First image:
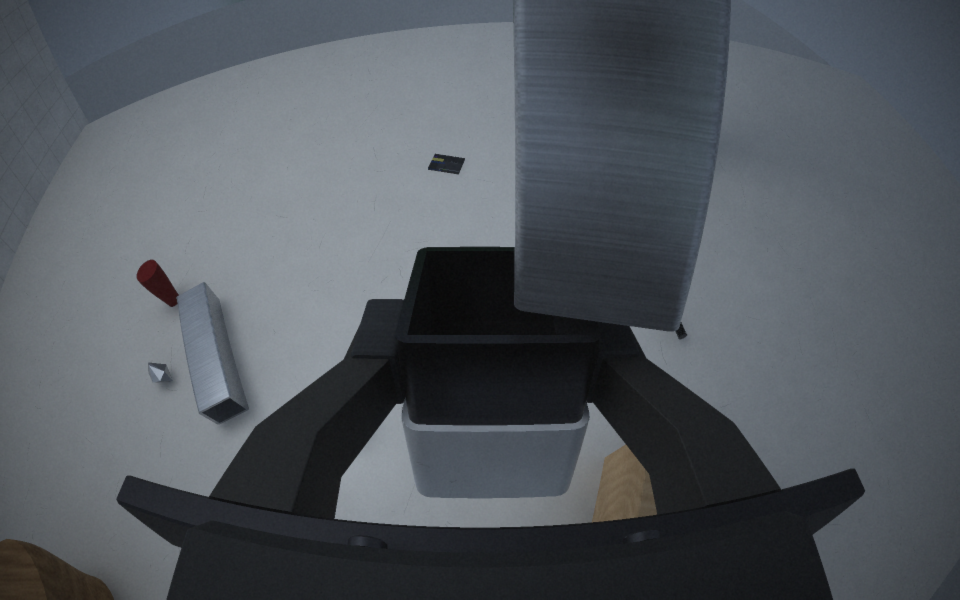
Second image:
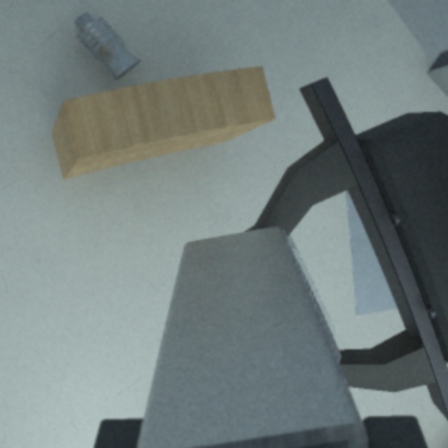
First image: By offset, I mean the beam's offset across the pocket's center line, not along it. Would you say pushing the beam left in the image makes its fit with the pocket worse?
No
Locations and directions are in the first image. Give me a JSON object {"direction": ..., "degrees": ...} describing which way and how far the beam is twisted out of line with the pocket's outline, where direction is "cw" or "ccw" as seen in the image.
{"direction": "cw", "degrees": 17}
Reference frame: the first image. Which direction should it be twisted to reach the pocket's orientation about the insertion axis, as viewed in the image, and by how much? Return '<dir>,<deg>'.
counterclockwise,17
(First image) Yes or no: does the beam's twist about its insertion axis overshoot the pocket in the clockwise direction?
Yes
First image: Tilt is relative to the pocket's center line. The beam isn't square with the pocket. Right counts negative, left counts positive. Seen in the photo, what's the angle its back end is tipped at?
2°
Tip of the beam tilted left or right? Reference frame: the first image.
Right
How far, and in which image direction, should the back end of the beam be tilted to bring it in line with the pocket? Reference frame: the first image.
2° to the right
